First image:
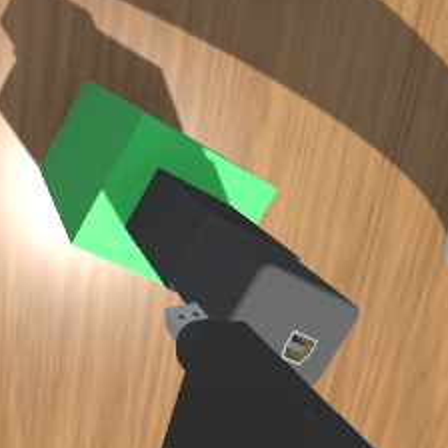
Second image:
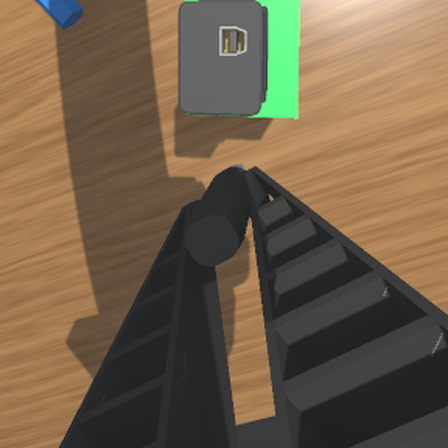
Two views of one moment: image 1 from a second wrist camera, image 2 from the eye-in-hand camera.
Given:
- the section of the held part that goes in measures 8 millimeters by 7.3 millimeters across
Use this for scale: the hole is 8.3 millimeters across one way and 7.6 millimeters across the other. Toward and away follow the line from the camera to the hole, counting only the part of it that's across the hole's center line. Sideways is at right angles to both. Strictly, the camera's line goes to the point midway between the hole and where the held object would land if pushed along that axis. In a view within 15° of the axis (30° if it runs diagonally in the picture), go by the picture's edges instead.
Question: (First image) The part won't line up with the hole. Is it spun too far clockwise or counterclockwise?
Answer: It's spun 33° too far counterclockwise.
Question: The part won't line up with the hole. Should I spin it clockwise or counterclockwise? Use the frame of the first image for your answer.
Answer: Spin it 33° clockwise.
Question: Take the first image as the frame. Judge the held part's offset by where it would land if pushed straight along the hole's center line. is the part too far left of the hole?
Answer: yes
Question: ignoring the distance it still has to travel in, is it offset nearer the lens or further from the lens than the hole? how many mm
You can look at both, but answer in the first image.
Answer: nearer the lens, 38.6 mm
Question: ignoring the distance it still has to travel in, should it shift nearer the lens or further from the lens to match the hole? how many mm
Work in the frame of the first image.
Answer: further from the lens, 38.6 mm
